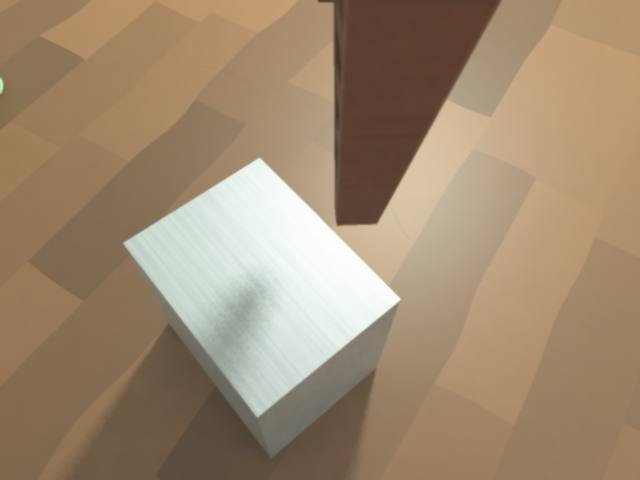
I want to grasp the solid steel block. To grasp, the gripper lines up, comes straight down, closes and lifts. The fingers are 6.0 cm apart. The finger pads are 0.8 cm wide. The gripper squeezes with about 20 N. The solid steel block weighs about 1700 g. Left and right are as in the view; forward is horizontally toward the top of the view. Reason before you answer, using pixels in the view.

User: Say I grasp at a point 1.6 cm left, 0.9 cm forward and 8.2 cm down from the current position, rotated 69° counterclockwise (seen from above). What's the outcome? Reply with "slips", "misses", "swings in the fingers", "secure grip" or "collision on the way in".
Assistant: Open fingertips: (208, 218) and (365, 265)
Their height above the table: 3.7 cm
Way in: clear.
The fingers overlap it by 2.6 cm from their tips.
They meet a corner or a slope.
That's too steep for friction to hold.
Answer: slips
